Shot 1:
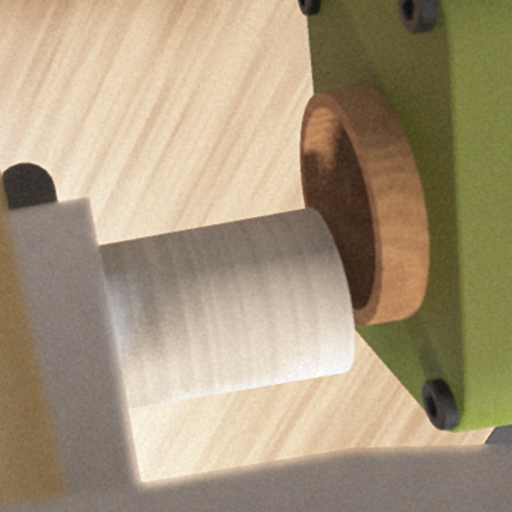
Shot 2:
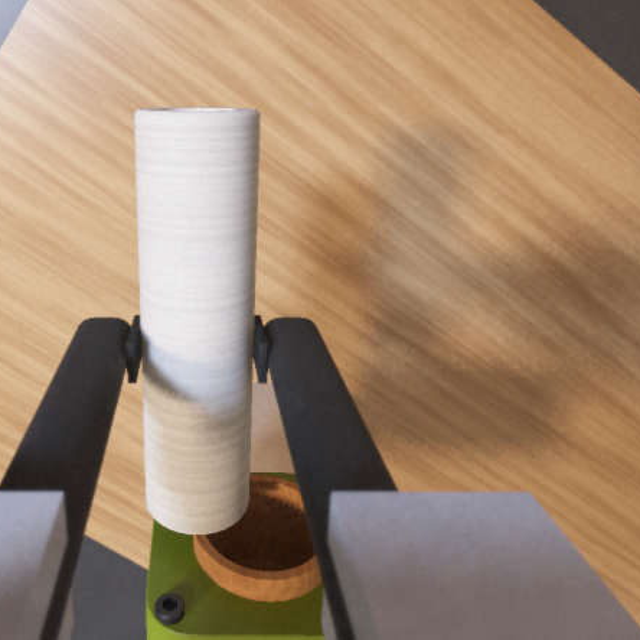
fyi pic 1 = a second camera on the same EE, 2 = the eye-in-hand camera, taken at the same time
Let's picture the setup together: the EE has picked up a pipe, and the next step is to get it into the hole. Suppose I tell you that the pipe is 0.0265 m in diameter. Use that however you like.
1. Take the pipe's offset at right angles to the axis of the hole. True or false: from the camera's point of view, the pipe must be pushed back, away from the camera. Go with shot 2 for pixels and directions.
False
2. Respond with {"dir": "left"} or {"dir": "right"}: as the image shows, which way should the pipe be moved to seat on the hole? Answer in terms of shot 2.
{"dir": "right"}
